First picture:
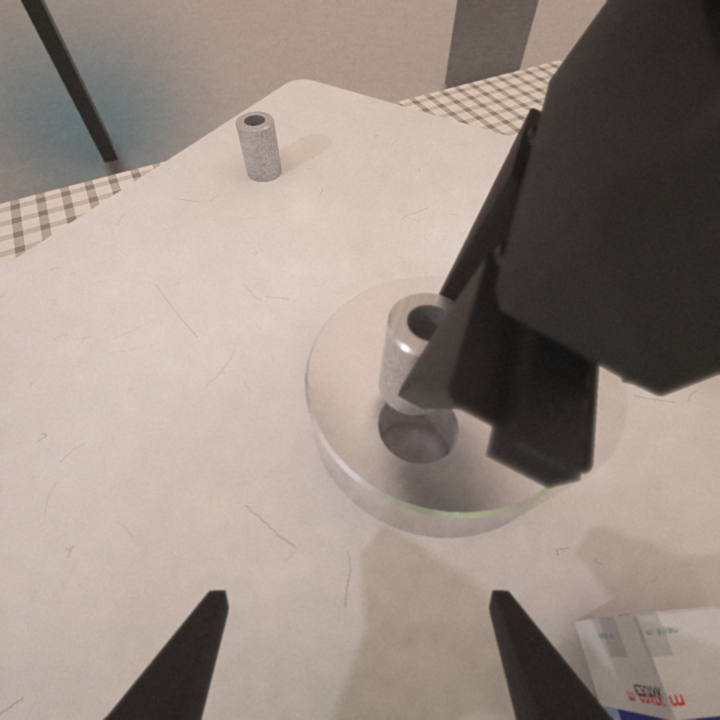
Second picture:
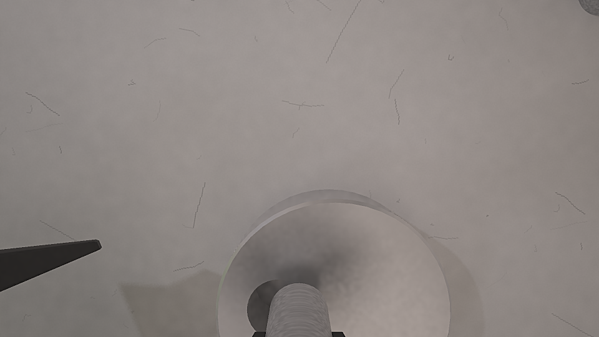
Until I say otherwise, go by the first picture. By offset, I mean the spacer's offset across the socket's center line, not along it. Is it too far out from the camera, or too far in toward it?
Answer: Too far out from the camera, 8.2 mm.
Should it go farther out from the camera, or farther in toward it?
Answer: Farther in toward the camera, 8.2 mm.
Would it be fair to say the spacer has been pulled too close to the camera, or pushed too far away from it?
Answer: pushed
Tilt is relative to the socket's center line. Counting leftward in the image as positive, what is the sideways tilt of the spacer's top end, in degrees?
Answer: -2°
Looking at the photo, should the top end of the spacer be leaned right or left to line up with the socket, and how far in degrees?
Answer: Left, 2°
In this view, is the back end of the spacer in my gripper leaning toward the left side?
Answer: No
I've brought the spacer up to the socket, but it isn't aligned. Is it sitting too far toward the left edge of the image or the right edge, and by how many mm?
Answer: The left edge, 4.4 mm
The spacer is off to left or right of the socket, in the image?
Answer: Left
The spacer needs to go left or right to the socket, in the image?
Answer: Right
